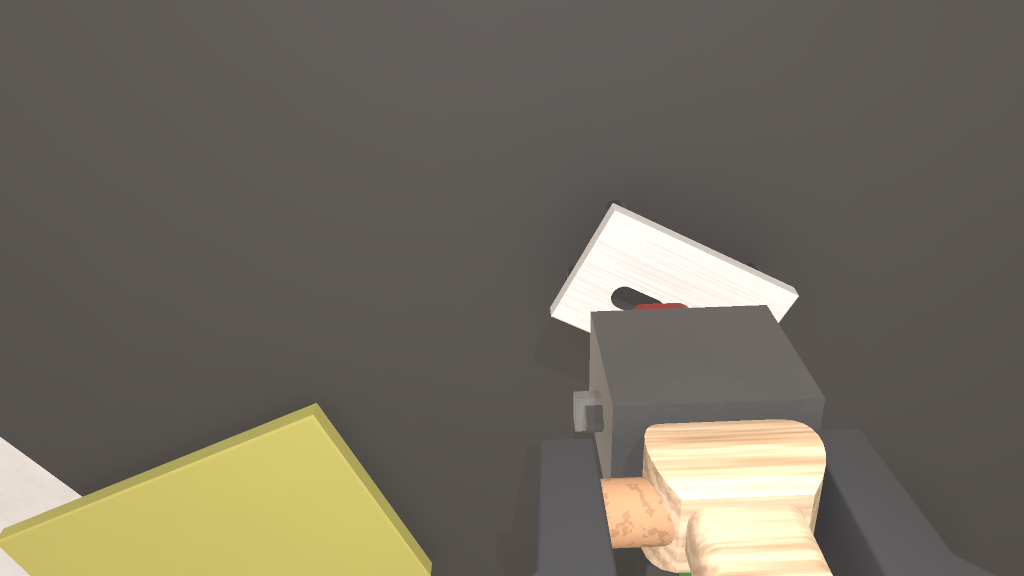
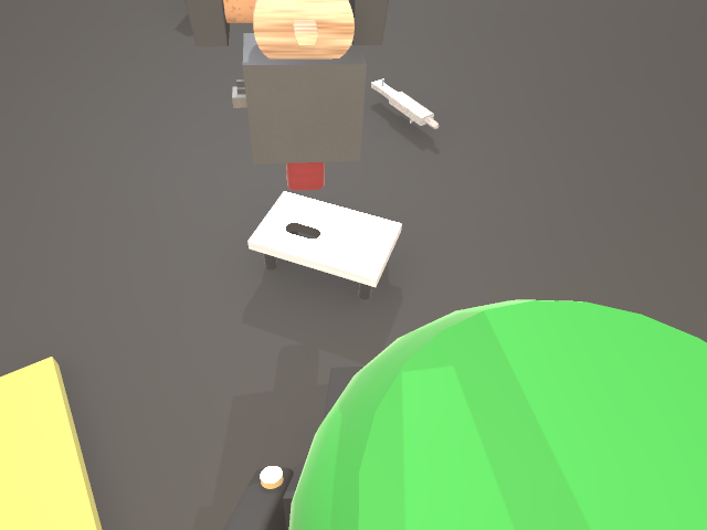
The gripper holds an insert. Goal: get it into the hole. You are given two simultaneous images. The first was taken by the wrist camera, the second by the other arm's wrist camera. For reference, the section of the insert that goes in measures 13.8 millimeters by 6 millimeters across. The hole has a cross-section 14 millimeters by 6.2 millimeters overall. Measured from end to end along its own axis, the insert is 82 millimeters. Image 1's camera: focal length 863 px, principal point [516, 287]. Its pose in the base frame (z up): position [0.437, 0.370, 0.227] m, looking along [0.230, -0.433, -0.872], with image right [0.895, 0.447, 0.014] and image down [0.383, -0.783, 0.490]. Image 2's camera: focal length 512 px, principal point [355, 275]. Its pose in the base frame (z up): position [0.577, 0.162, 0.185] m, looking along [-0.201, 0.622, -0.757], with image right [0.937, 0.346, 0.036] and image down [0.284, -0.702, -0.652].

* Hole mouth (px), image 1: [637, 303]
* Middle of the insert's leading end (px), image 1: [659, 314]
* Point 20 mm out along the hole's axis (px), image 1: [650, 349]
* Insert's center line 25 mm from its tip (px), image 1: [683, 375]
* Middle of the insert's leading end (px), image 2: [306, 185]
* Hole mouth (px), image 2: [303, 230]
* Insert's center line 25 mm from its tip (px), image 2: [304, 124]
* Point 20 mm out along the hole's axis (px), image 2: [300, 190]
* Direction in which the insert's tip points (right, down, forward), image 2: [-0.05, 0.69, 0.73]
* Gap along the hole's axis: 16.4 mm
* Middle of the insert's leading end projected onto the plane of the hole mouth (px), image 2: [307, 218]
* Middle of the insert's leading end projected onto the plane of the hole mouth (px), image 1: [648, 279]
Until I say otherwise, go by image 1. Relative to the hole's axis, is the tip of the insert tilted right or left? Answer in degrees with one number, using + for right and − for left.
-1.9
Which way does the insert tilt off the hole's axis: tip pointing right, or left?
Left
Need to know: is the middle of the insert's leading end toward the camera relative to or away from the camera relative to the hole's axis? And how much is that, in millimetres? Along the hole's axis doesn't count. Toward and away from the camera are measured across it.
5.9 mm toward
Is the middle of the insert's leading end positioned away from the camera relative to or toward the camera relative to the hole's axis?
Toward
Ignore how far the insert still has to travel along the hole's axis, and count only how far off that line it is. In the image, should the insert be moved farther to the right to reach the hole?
No
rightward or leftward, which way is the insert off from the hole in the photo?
rightward
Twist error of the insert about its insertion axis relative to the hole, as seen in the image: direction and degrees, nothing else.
counterclockwise 27.8°
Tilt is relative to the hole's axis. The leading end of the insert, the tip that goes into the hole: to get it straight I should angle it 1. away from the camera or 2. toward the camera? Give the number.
2
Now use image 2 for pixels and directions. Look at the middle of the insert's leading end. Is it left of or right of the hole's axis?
Right
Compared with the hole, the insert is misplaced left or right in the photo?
Right
